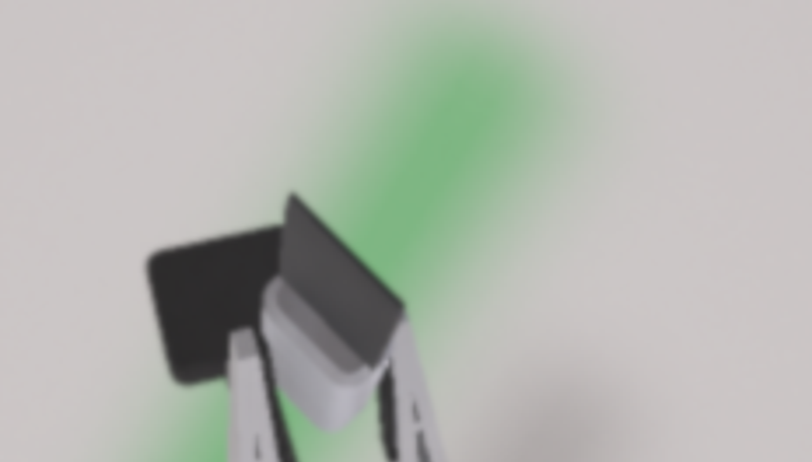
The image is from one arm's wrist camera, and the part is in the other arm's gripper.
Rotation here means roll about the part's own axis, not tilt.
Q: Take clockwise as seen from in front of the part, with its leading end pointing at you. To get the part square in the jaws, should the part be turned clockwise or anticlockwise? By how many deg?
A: clockwise, 31 degrees
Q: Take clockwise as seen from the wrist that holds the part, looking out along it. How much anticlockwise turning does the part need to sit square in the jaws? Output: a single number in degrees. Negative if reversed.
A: +31
